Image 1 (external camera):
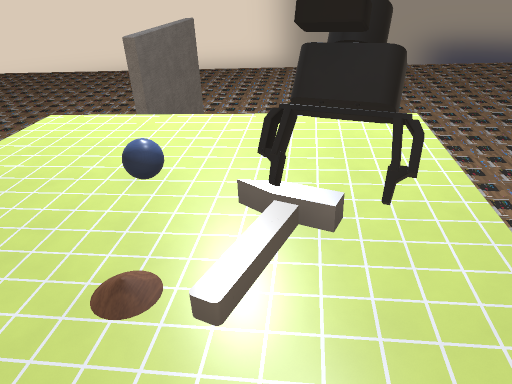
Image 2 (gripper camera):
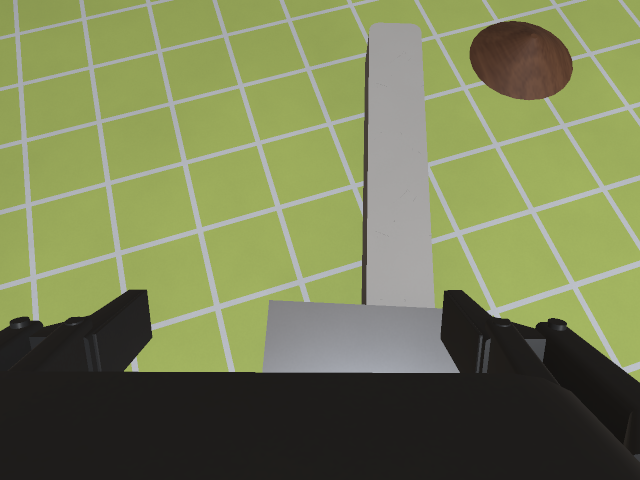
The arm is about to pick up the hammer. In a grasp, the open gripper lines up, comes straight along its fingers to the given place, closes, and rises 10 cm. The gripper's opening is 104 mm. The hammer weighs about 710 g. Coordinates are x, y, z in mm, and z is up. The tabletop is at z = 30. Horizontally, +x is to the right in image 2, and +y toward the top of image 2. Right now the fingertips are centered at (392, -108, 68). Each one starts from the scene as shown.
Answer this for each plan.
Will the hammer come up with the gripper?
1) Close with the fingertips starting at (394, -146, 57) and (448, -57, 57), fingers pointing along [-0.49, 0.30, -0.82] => No
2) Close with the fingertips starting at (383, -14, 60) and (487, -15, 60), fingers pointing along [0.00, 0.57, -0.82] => No
